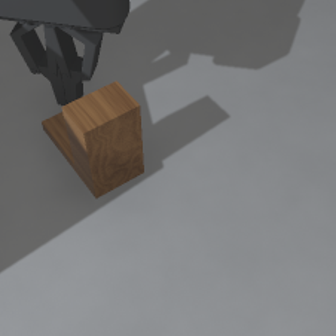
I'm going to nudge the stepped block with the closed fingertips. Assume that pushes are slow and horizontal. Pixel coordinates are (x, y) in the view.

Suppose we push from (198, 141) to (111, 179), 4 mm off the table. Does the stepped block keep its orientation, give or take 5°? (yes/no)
no

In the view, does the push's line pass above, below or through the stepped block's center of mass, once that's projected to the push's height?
Below it

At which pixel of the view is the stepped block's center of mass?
(100, 140)

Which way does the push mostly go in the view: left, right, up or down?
left
